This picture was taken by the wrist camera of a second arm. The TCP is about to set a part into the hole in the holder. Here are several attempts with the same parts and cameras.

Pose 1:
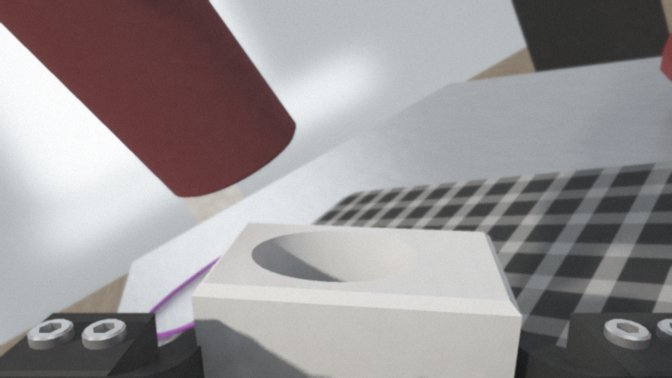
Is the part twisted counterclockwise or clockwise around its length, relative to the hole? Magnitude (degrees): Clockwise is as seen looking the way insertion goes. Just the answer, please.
0°

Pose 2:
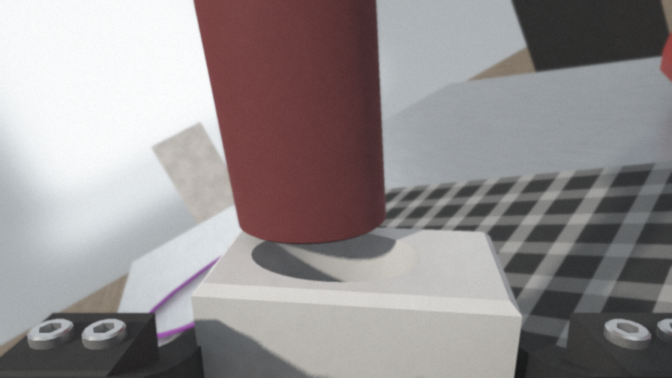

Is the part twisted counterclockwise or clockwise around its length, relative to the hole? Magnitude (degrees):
Counterclockwise, 1°

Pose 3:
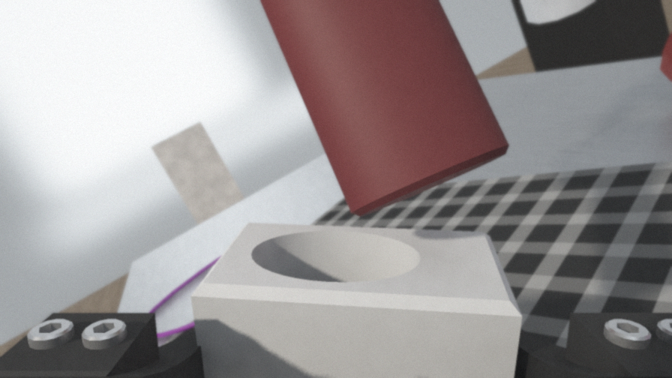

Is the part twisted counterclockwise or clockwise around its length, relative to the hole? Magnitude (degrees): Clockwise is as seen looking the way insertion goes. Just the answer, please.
Counterclockwise, 13°

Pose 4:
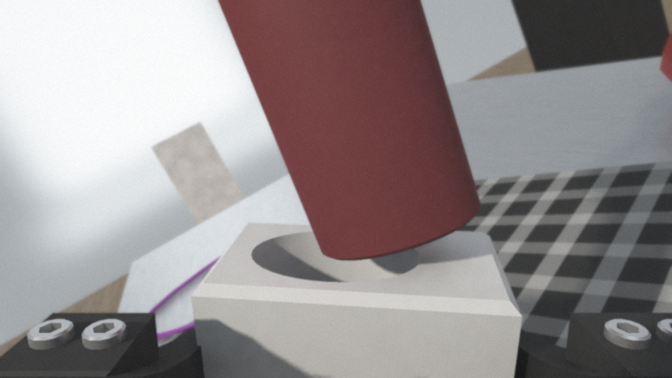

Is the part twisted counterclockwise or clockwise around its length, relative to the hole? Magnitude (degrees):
0°
